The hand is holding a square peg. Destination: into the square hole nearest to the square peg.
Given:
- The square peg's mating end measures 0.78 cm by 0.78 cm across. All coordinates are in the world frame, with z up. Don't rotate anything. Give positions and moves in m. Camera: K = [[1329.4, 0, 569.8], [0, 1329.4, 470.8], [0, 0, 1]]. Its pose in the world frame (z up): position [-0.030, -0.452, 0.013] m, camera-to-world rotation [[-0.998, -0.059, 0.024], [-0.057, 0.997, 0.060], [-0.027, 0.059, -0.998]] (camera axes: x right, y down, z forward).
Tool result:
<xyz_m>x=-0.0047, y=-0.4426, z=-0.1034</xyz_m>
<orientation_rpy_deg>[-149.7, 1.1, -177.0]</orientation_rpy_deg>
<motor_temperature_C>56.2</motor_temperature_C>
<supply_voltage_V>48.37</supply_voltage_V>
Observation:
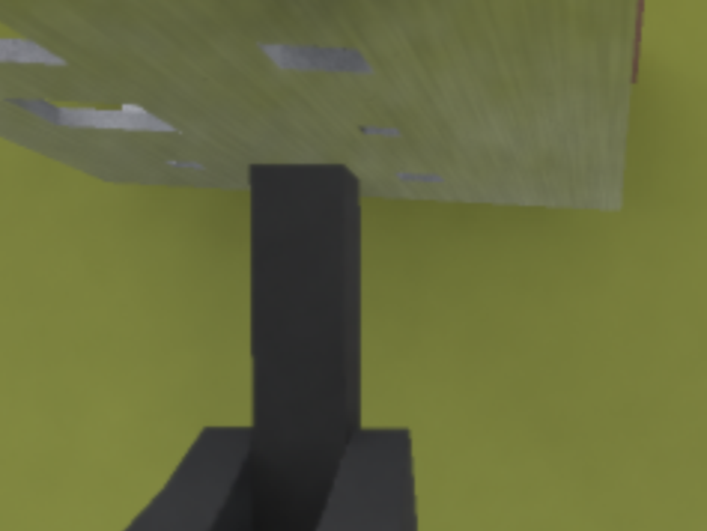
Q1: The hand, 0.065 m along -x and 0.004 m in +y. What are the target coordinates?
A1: x=-0.0697, y=-0.4386, z=-0.1034
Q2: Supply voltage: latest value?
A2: 48.37 V
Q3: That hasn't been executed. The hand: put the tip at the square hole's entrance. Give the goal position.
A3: x=-0.0057, y=-0.4516, z=-0.1013
